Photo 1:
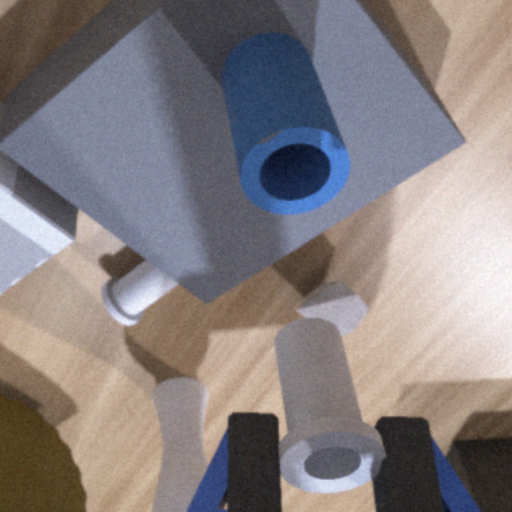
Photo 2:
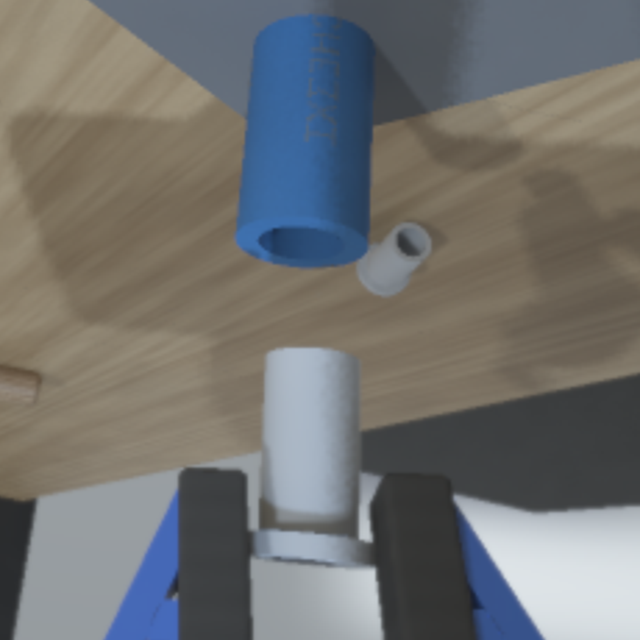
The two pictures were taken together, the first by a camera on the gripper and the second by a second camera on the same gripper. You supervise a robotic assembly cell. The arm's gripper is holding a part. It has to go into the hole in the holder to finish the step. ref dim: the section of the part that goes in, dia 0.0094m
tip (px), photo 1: (307, 340)
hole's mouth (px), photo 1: (295, 172)
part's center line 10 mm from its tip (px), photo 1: (319, 400)
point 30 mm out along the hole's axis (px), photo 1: (340, 331)
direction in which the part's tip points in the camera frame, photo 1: [-0.02, -0.60, 0.80]
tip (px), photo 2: (312, 359)
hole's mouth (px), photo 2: (301, 243)
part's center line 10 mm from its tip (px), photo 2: (310, 461)
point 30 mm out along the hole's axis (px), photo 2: (284, 494)
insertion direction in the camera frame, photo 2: [0.14, -0.89, 0.44]
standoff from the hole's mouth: 18.9 mm
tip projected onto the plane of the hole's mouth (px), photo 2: (321, 192)
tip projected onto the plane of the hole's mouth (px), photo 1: (285, 247)

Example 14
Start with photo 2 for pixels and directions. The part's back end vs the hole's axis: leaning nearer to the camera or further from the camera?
further

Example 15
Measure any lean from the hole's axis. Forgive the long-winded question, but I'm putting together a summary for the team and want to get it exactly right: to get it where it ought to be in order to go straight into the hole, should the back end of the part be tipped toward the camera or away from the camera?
Toward

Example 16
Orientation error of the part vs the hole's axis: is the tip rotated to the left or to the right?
left

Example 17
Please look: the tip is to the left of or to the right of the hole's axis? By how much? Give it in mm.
2.0 mm right

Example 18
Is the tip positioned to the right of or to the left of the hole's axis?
right

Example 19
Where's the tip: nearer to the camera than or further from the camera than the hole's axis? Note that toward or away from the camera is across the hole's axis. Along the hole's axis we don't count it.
nearer

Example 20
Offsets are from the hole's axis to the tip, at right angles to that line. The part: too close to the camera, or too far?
Too close

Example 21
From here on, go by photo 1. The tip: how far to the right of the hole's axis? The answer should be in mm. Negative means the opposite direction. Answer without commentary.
-4.2
